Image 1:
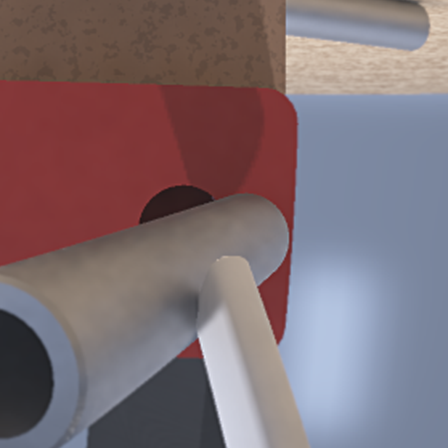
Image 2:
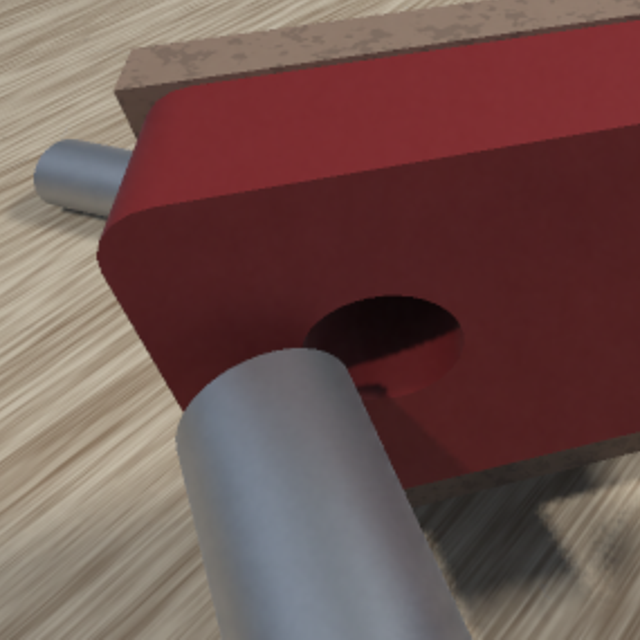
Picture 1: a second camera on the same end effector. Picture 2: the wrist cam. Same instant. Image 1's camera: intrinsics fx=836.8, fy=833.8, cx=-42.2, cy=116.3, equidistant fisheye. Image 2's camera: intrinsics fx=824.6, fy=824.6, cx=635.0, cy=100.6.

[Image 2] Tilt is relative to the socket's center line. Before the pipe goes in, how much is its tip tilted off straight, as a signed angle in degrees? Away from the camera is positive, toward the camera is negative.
+6°

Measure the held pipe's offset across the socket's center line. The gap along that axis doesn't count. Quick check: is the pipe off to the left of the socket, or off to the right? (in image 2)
It's off to the left.

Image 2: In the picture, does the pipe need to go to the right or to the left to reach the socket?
It needs to go to the right.

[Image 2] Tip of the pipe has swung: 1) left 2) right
1

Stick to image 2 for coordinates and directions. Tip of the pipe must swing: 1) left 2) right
2

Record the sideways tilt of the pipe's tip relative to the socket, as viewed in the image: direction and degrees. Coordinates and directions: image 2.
Left, 19°
